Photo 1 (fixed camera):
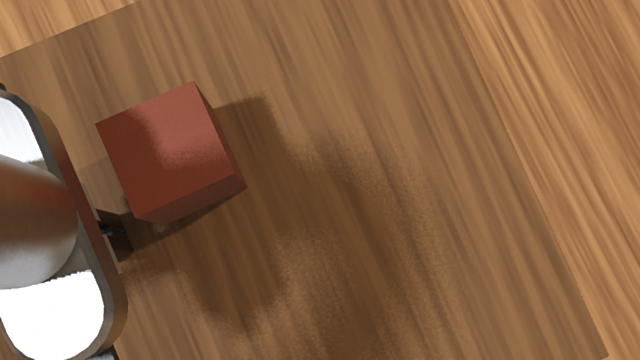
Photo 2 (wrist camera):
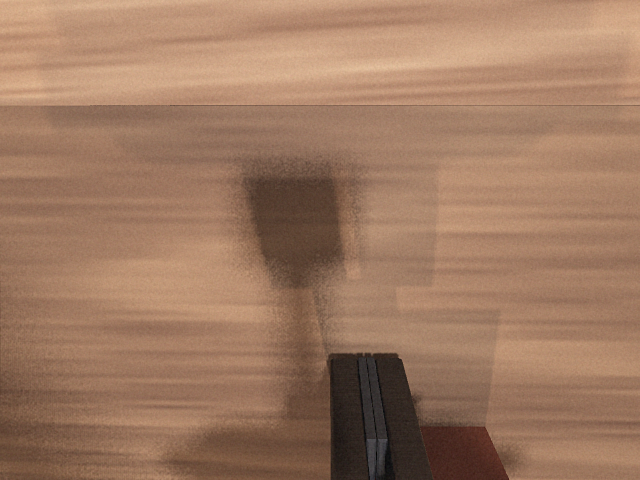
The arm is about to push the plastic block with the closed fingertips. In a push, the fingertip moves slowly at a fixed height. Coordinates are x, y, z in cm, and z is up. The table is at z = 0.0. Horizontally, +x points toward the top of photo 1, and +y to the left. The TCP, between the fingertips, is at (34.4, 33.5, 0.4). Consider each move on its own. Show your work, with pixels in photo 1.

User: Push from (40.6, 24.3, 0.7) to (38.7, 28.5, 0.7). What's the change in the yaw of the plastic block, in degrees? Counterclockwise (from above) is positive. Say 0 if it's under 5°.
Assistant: Center of mass: (177, 158)
Path: (292, 117) to (210, 154)
The line of the push goes through the center of mass.
That leaves almost no lever to turn it.
Answer: 0

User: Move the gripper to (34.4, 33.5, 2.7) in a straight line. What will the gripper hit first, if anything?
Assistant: Path of the gripper's tip: (113, 238) to (102, 237)
Height above the table: 0.4 cm to 2.7 cm
Nothing is in the way.
Answer: Nothing

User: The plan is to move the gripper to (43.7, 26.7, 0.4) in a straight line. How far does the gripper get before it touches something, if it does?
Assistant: Path of the gripper's tip: (113, 238) to (248, 60)
Height above the table: 0.4 cm to 0.4 cm
After 2.1 cm, a finger hits the plastic block at (103, 142).
Answer: About 2.1 cm
